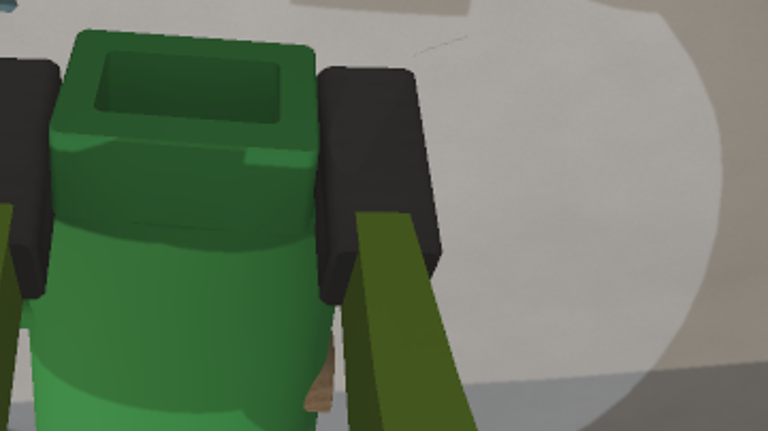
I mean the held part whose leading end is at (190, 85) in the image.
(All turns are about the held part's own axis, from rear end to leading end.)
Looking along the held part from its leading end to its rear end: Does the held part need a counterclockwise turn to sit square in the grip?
yes
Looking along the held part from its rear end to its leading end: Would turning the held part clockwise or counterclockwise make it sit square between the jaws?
clockwise
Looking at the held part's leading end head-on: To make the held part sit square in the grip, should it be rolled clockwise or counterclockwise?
counterclockwise
